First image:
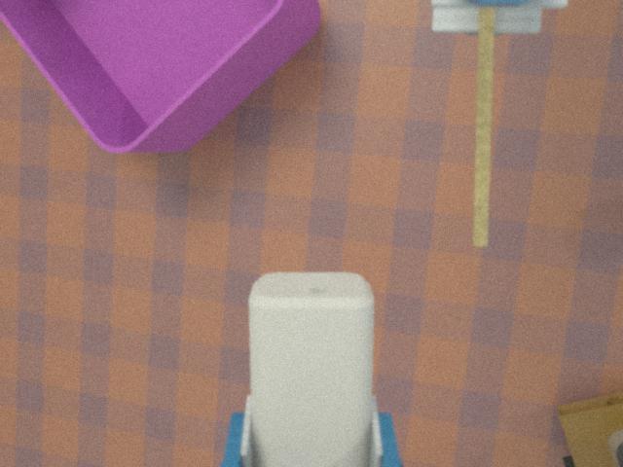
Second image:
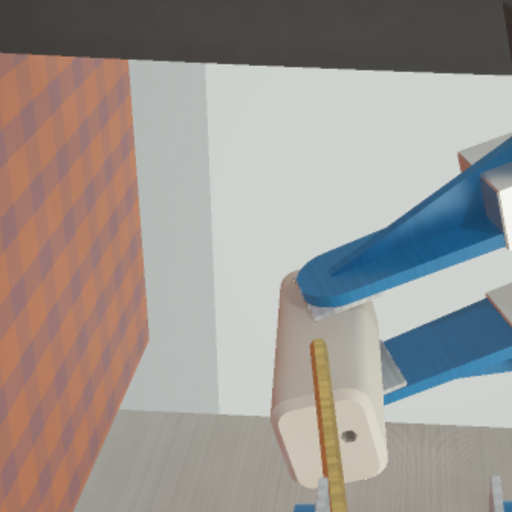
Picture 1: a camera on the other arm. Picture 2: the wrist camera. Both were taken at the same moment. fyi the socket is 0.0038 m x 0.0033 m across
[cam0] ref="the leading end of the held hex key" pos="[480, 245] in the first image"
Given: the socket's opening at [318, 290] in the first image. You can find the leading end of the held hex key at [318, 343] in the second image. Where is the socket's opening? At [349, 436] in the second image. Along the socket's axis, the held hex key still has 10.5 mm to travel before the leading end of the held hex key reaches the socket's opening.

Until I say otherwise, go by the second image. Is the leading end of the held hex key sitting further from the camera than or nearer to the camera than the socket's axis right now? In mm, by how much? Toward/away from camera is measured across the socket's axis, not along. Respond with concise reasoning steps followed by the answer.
The second image: tip at [318, 343], socket at [349, 436]
The first image: tip at [480, 245], socket at [318, 290]
Let g be the gap along the axis, d the offset away from the second image's camera, and s the offset to the right in the second image
s ≈ -6.1 mm
In the second image it looks -17.4 mm out along the axis: 0.68 g + 0.73 d + 0.01 s = -17.4
In the first image it looks 34.1 mm across the axis (right is positive): -0.98 d - 0.22 s = 34.1
Solving: g = 10.4 mm, d = -33.4 mm
Final answer: nearer, 33.4 mm
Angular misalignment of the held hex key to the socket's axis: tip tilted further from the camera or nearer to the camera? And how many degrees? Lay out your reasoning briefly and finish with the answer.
Tip at [318, 343]
30 mm back along its center line: [331, 461]
If it were straight, that would be at [316, 457]
The difference has a component of 4.4 px further from the camera
At about 4.49 px/mm, that's 4.4 / 4.49 = 1.0 mm
Its tail end leans asin(1.0 / 30) = 2° that way, so its tip points nearer to the camera
Final answer: nearer, 2°
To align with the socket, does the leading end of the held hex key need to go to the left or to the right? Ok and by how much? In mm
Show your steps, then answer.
Tip at [318, 343], socket at [349, 436]
Gap along the axis ≈ 10.5 mm
Pushed straight in, it lands at [318, 311]
Its miss has a component of 29.6 px to the left
Scale that way ≈ 4.83 px/mm
Offset = 29.6 / 4.83 = 6.1 mm
Final answer: right, 6.1 mm
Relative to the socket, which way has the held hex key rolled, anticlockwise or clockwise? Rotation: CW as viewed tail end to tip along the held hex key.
clockwise
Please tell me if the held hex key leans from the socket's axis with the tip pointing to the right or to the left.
left
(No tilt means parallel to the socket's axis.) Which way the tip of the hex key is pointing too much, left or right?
It points too much to the left.
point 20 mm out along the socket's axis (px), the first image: [318, 199]
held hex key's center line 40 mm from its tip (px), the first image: [485, 48]
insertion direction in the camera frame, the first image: [0.00, 0.98, 0.22]
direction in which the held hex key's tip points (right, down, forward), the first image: [0.05, 0.95, 0.29]
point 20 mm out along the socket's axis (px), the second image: [350, 506]
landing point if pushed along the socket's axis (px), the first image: [477, 293]
